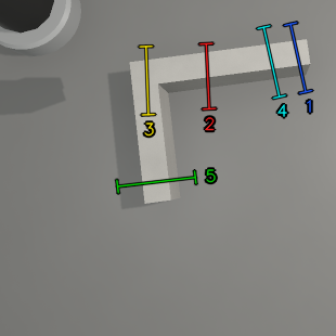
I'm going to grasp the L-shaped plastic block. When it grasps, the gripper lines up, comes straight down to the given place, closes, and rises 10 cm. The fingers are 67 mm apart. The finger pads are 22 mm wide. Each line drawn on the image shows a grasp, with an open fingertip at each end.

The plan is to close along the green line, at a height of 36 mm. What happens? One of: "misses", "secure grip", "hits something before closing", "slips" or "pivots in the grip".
misses
